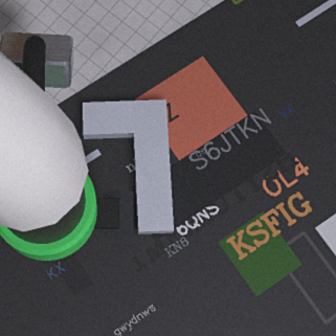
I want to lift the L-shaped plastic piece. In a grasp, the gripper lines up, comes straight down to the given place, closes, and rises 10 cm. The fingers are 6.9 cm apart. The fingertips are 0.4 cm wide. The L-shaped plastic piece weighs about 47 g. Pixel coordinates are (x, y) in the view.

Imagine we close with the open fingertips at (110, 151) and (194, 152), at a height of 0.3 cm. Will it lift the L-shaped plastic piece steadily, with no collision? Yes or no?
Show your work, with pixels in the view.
Way in: clear.
The fingers overlap it by 0.9 cm from their tips.
Width at the pads: 2.7 cm
Once gripped, the pads press on it head-on.
Weight: about 47 g
Center of mass: (139, 153), 1.1 cm horizontally from the middle of where it's gripped
The pads can hold that.
Answer: Yes
